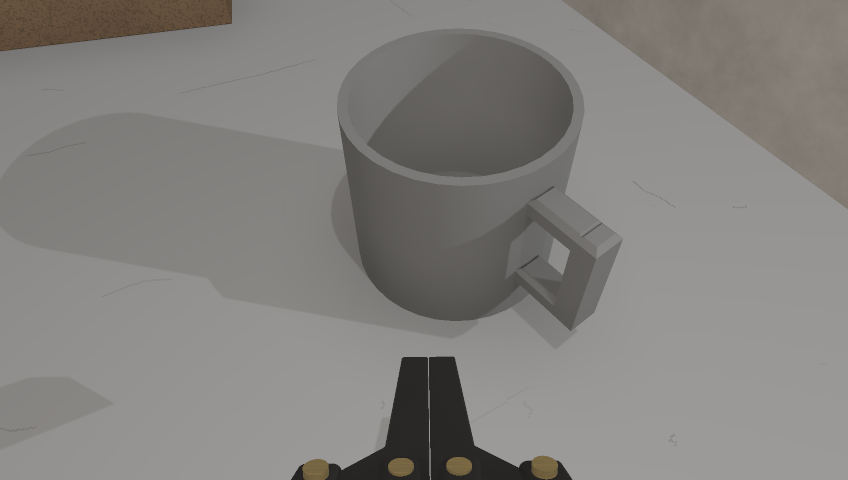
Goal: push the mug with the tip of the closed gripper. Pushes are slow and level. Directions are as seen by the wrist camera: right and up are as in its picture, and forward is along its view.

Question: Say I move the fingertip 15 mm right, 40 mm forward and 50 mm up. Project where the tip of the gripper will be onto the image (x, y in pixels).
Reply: (473, 192)

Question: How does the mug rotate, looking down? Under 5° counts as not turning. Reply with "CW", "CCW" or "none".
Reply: none
